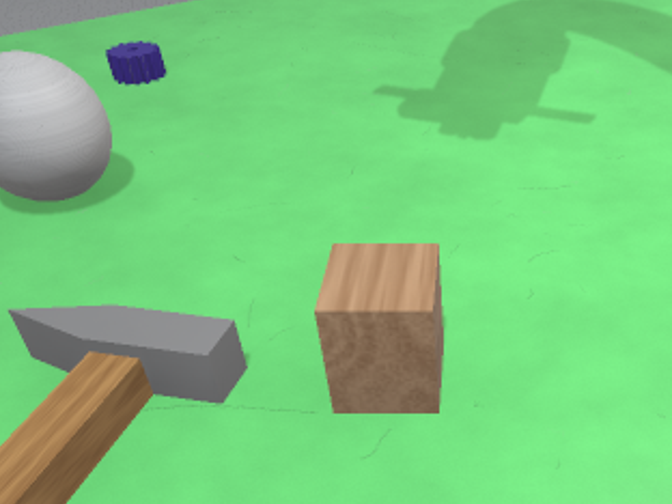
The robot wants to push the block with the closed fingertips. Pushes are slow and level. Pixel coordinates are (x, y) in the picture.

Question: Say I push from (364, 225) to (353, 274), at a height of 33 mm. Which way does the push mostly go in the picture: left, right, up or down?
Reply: down

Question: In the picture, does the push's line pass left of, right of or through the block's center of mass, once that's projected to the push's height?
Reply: Left of it

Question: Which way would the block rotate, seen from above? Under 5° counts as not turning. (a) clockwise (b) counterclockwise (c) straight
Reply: b
